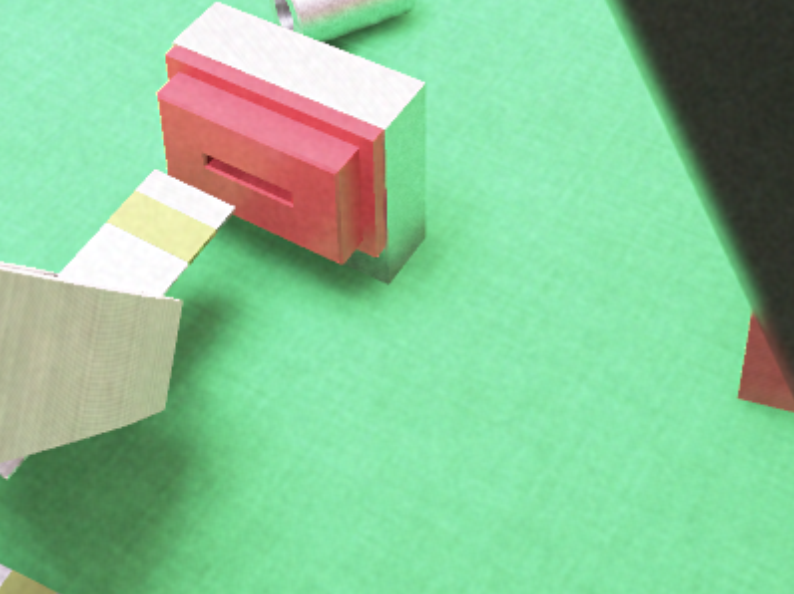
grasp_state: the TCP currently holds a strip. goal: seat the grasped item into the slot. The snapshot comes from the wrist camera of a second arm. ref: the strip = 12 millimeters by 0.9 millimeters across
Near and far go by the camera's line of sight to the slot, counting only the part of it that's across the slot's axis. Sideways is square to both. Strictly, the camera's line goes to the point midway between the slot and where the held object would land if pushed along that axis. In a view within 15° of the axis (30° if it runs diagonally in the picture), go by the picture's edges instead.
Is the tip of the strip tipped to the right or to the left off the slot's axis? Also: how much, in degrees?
2° left
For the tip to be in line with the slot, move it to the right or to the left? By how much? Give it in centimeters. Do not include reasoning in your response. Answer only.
0.4 cm right
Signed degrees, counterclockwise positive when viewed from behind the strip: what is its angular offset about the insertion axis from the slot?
-3
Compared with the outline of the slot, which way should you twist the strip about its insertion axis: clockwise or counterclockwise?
Twist it counterclockwise.
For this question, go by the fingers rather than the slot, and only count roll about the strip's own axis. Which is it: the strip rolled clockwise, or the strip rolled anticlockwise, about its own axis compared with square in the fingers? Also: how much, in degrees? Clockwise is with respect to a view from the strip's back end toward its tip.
23° clockwise
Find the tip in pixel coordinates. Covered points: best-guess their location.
(194, 190)
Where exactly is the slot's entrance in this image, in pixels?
(247, 179)
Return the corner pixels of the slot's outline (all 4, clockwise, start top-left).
(204, 155), (290, 193), (291, 205), (205, 166)
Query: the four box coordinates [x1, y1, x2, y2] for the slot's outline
[204, 155, 291, 205]
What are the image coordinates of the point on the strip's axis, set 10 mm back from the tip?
(146, 244)
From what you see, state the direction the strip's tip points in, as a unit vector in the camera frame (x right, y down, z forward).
[0.52, -0.52, 0.68]
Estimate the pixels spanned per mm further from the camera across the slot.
4.5
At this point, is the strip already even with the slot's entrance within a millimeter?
no
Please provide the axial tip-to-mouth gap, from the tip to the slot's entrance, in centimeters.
0.5
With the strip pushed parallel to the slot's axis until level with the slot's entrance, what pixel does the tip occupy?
(219, 163)
